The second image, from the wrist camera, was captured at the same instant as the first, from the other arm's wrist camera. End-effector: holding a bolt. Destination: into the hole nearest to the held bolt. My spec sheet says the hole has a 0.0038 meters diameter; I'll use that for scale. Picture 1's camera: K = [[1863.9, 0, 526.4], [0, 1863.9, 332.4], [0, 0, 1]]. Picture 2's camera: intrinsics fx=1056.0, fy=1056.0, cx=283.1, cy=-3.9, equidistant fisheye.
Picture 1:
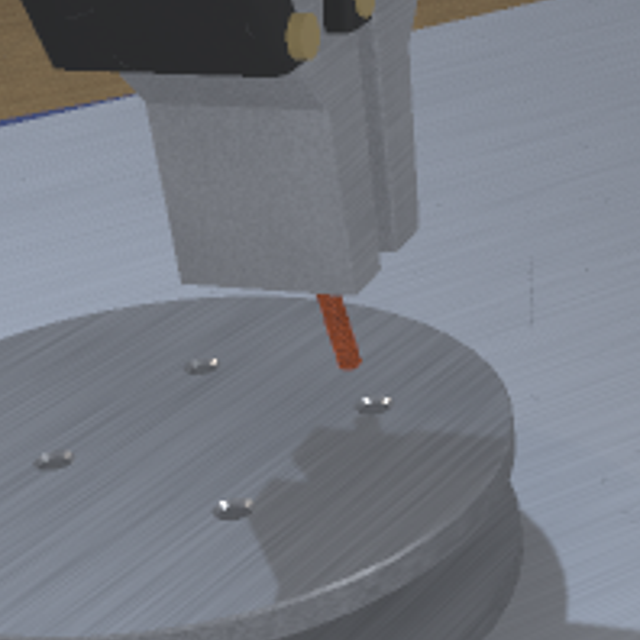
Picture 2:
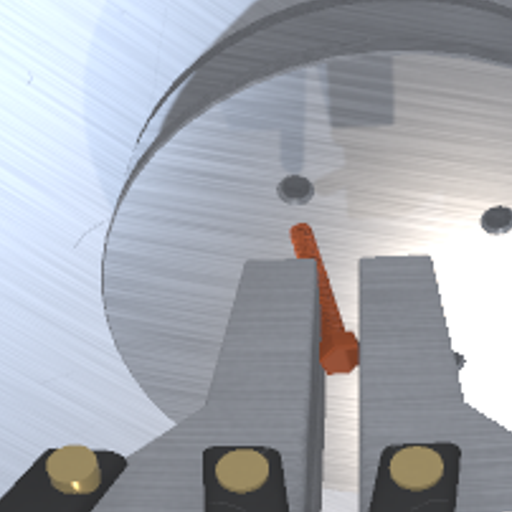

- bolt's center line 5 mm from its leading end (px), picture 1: (340, 332)
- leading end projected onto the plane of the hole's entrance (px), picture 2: (302, 204)
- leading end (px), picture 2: (300, 230)
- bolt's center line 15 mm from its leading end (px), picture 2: (326, 310)
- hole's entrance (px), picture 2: (295, 190)

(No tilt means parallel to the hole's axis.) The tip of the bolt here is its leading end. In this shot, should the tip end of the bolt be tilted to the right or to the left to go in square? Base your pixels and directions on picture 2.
It should be tilted to the right.

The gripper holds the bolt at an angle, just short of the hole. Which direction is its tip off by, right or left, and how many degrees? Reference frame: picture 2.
Left, 14 degrees
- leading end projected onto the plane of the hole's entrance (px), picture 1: (355, 406)
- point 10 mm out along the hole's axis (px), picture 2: (291, 237)
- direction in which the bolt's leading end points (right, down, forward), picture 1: [0.19, 0.78, 0.60]

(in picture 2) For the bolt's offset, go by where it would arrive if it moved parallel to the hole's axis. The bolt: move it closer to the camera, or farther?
Closer
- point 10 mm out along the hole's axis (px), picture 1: (366, 332)
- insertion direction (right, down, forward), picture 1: [0.06, 0.90, 0.42]

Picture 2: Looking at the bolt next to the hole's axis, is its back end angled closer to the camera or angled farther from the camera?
farther
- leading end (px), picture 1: (350, 363)
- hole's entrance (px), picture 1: (374, 405)
